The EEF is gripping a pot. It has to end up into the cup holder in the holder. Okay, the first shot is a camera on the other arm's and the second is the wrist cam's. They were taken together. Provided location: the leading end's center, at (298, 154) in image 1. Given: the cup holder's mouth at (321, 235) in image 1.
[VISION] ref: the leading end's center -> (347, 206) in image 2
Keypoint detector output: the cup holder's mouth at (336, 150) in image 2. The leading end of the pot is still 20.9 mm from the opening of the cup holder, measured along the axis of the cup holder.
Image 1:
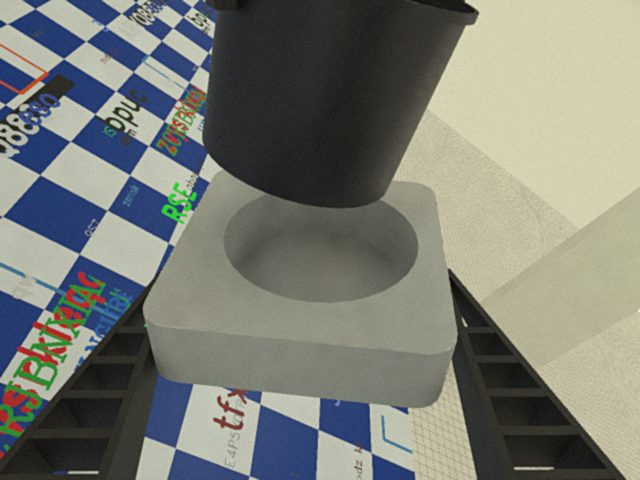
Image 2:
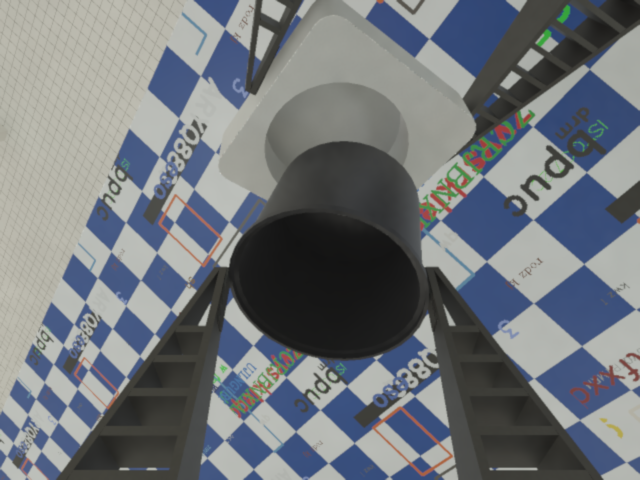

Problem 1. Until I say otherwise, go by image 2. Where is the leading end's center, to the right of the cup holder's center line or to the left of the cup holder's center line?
Right

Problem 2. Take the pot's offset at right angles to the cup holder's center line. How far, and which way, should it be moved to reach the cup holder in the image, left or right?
0.6 mm left

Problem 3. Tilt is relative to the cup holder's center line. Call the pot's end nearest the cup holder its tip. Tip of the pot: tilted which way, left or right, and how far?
12° to the right

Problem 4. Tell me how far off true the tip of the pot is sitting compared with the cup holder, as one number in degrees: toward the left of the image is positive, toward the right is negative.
-12°

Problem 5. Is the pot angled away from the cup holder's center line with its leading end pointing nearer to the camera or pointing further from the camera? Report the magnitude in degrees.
Further, 7°

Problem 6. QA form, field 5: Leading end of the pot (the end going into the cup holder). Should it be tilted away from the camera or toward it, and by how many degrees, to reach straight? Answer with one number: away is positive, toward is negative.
-7°

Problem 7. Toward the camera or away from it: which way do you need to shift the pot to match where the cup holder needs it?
Toward
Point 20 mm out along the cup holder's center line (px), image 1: (324, 171)
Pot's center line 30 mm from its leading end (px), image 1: (332, 39)
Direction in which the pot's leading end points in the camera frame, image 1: [-0.28, 0.79, 0.54]
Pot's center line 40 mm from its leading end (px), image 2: (328, 280)
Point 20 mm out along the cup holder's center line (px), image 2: (341, 182)
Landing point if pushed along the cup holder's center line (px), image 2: (341, 172)
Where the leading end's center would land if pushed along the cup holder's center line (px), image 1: (297, 219)

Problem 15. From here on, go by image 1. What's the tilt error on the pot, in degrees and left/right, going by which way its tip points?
14° left

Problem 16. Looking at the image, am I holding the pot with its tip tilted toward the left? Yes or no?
Yes
